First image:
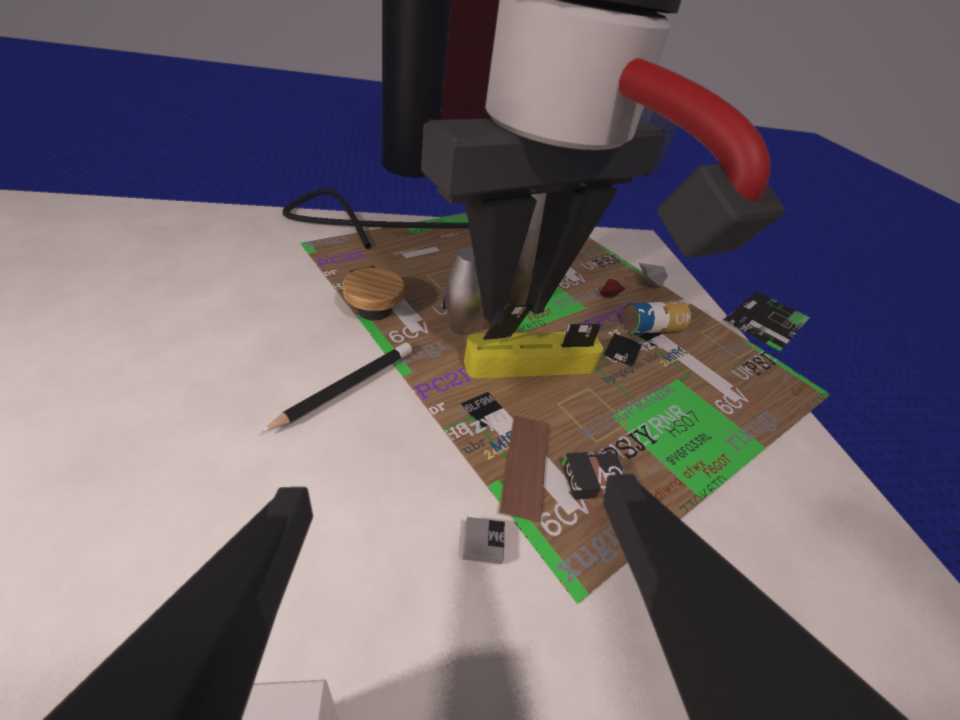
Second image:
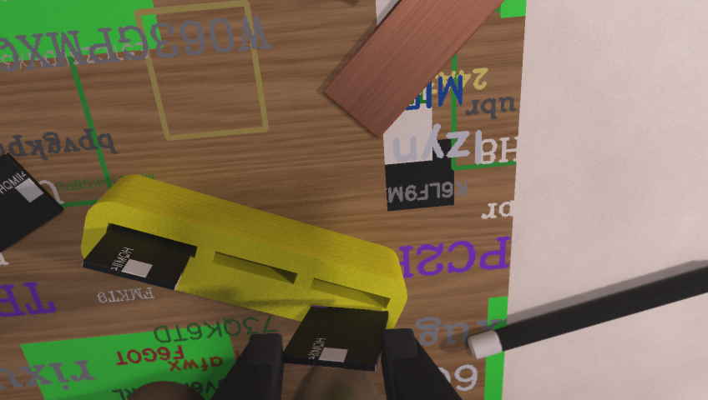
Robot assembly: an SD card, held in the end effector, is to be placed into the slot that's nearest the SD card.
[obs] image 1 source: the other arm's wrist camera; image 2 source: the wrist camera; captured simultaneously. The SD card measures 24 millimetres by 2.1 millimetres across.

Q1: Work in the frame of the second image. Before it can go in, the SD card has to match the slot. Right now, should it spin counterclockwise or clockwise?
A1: clockwise
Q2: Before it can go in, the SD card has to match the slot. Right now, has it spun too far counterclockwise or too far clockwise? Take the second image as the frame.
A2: counterclockwise
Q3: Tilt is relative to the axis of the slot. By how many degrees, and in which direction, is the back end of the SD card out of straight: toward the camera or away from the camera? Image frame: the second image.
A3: 14°, toward the camera
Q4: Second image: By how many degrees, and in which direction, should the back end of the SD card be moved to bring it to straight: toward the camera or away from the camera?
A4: 14°, away from the camera
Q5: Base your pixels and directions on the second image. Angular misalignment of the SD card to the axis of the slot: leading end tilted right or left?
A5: Right
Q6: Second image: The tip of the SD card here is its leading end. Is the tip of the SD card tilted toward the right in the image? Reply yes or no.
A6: yes
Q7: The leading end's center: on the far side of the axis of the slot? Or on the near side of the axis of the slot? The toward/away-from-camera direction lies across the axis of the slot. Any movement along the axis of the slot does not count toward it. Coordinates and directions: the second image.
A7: Far side
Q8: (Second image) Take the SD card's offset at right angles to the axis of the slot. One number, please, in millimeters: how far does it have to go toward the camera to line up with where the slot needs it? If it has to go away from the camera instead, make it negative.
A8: +0.9 mm
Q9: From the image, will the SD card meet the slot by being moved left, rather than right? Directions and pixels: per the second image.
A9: No
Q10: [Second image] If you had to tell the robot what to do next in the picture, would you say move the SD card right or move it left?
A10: I'd say move it right.
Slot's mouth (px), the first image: [495, 347]
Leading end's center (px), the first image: [497, 337]
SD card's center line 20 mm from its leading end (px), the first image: [510, 318]
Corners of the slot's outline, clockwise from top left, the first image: [476, 345], [512, 344], [513, 348], [477, 349]
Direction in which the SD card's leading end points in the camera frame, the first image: [-0.43, 0.61, 0.67]
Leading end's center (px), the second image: [349, 311]
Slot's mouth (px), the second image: [350, 293]
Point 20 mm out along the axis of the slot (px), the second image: [354, 334]
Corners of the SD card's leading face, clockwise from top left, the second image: [311, 304], [388, 310], [388, 317], [311, 311]
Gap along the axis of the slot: 7.8 mm
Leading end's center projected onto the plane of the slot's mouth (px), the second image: [348, 296]
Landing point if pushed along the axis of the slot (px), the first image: [495, 346]
